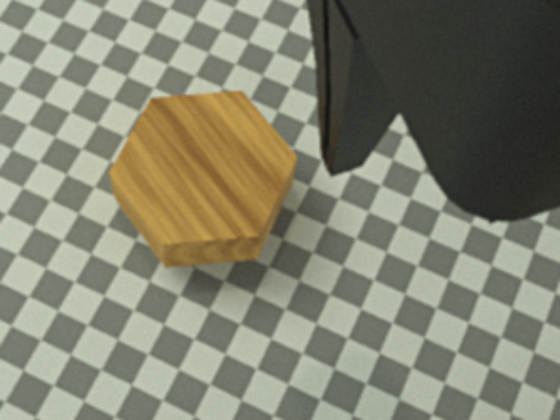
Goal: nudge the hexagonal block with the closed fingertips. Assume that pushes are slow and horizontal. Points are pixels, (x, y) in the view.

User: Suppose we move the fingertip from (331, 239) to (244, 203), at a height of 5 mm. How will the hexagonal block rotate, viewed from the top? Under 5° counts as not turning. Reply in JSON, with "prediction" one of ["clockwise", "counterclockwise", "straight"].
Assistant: {"prediction": "straight"}
